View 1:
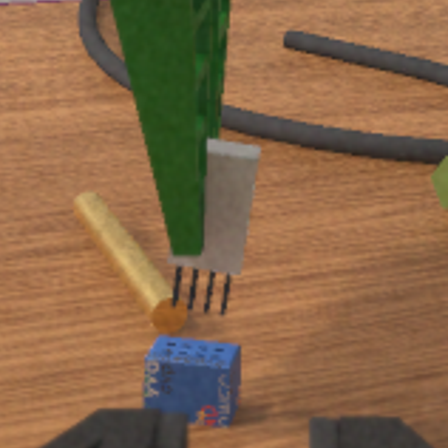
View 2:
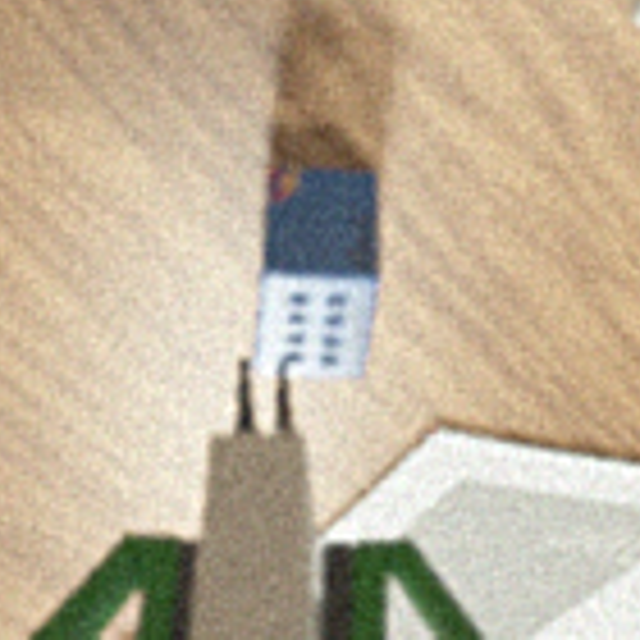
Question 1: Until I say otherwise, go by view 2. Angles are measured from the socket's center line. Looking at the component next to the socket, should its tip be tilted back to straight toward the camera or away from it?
Its tip should be tilted back toward the camera.
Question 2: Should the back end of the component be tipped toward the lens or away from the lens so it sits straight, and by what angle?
Away from the lens, 7°
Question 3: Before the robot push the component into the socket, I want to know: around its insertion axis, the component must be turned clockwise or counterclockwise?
Clockwise
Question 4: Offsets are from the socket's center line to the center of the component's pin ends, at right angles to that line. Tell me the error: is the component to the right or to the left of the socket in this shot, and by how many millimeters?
To the left, 3.0 millimeters
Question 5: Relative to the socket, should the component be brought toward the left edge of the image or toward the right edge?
It should be brought toward the right edge.
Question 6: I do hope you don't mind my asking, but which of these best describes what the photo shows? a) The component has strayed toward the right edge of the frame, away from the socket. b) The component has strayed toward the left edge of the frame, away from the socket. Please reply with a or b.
b
